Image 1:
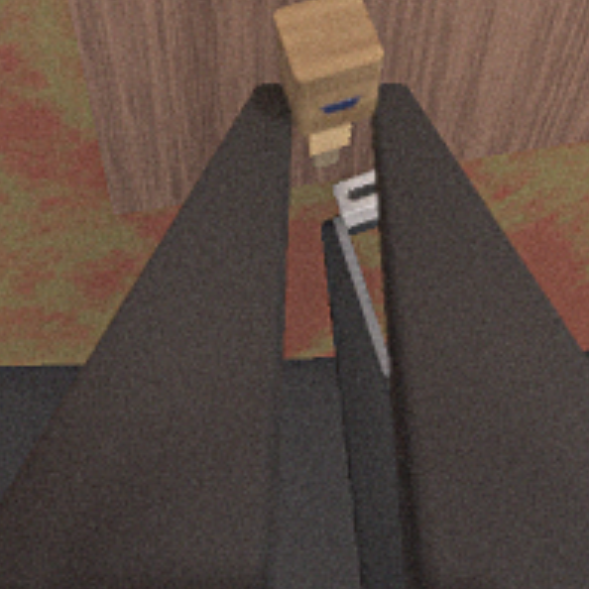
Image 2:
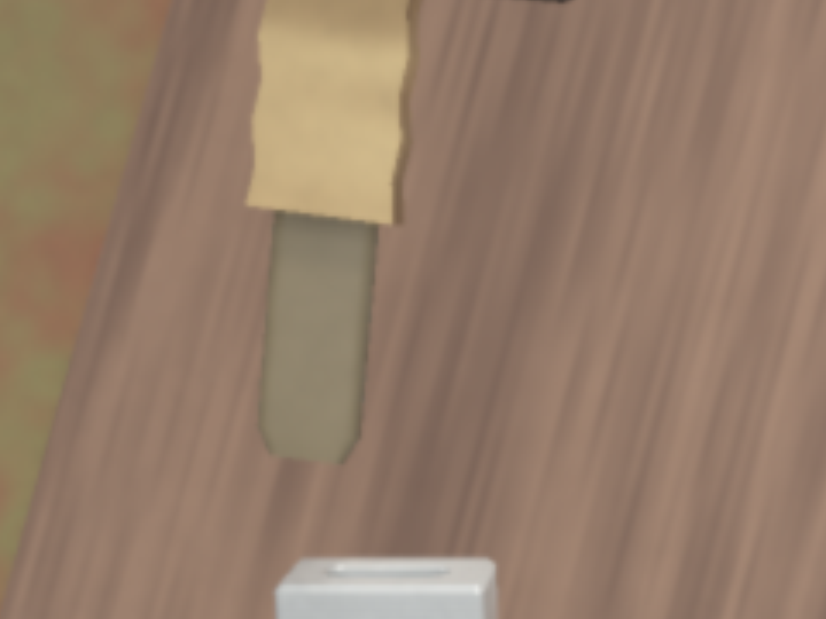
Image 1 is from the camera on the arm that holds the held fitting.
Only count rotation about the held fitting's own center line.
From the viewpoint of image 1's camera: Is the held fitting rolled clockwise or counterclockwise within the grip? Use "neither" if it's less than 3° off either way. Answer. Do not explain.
Counterclockwise
